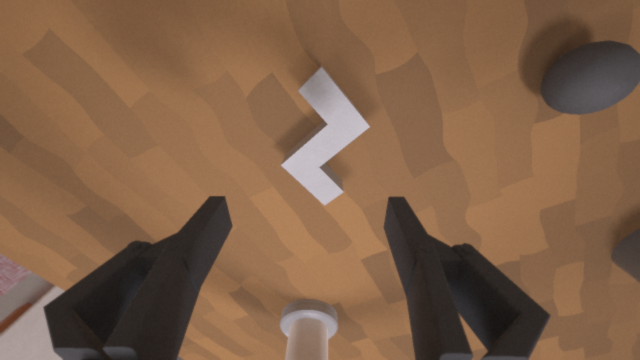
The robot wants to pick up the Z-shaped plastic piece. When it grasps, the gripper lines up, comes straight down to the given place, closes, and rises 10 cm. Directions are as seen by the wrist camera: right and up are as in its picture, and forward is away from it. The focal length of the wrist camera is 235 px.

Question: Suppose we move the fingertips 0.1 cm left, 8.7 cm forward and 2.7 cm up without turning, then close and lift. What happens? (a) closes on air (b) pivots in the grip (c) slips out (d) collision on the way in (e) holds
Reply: a
